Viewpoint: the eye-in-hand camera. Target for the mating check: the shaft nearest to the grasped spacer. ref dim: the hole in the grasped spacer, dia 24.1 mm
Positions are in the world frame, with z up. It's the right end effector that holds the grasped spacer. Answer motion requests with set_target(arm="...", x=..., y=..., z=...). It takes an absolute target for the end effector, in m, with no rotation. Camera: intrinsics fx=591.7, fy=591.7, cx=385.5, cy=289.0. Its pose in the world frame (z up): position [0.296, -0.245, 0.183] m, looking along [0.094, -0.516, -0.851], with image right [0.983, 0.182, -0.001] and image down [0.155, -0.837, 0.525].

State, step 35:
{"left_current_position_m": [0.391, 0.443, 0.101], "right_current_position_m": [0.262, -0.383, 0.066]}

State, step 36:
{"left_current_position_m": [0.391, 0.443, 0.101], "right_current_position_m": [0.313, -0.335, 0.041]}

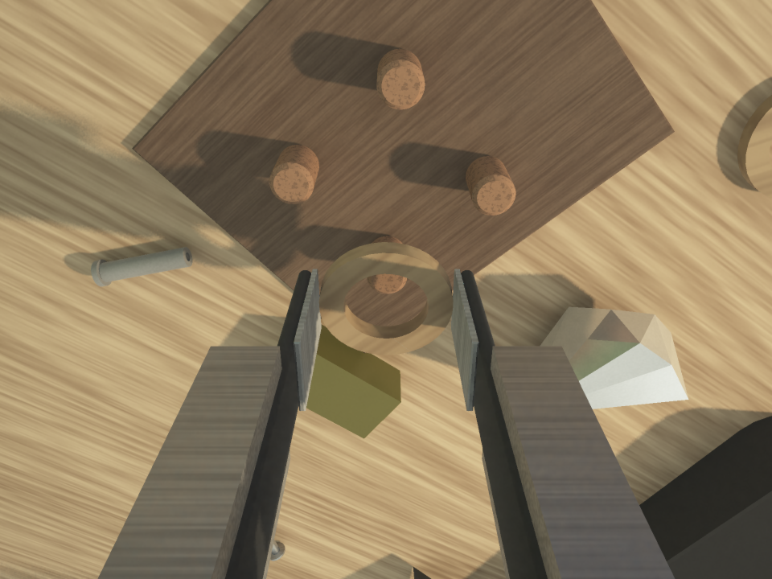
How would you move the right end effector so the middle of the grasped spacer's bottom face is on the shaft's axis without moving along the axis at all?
set_target(arm="right", x=0.314, y=-0.338, z=0.041)

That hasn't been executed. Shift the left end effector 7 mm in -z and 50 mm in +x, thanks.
set_target(arm="left", x=0.441, y=0.443, z=0.094)
